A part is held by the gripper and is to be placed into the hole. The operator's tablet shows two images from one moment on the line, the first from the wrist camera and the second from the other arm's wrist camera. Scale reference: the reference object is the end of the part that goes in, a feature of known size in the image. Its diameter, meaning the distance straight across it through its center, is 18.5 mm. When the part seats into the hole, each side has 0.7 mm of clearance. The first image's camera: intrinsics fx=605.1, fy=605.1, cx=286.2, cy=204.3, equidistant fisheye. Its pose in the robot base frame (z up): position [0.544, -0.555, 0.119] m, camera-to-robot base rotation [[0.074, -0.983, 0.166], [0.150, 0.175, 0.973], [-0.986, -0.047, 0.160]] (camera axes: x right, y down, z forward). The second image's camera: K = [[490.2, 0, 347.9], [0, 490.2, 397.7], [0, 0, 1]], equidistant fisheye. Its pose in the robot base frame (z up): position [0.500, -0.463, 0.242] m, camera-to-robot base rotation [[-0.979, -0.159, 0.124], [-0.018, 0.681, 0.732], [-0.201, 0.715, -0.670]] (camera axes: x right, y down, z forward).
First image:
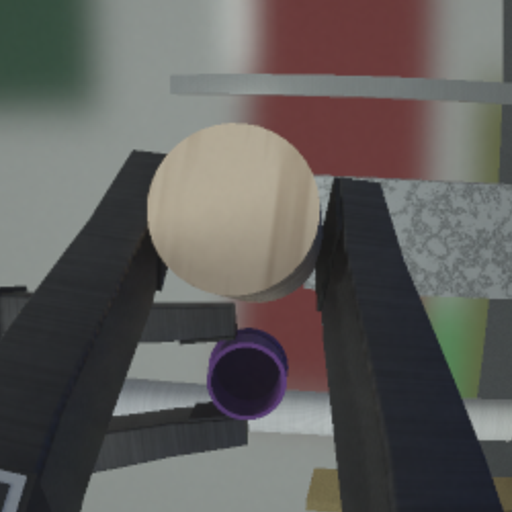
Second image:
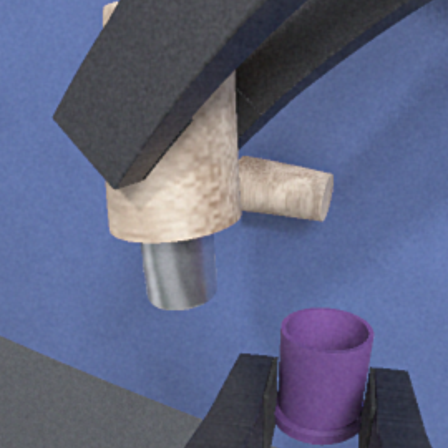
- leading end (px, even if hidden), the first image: [262, 241]
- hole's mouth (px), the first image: [246, 382]
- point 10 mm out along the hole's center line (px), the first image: [245, 389]
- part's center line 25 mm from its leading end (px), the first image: [255, 234]
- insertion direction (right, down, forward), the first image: [-0.04, 0.10, 0.99]
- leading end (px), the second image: [182, 293]
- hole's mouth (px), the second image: [327, 328]
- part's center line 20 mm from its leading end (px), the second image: [175, 221]
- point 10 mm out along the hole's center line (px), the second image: [331, 290]
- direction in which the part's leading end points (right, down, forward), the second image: [-0.08, 0.76, 0.65]
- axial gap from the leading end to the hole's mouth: 2 mm
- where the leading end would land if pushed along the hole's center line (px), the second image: [182, 299]
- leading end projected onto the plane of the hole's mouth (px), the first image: [262, 242]

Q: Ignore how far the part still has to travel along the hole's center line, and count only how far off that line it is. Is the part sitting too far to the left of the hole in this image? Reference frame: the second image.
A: Yes

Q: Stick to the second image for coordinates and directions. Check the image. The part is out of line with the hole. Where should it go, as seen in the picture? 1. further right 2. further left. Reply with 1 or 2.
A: 1

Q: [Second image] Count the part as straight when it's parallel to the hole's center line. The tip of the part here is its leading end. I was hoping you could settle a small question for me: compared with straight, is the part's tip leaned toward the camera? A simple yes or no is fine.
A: No

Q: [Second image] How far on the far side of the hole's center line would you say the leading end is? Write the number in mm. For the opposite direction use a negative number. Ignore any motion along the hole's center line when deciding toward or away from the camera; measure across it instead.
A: 15

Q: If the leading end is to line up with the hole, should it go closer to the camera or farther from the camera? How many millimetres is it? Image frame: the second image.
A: 15 mm closer

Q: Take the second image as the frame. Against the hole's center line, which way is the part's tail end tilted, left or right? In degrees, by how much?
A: 3° left

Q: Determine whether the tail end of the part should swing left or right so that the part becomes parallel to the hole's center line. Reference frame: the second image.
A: right

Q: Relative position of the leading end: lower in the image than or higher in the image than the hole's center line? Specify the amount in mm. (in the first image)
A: 39 mm higher
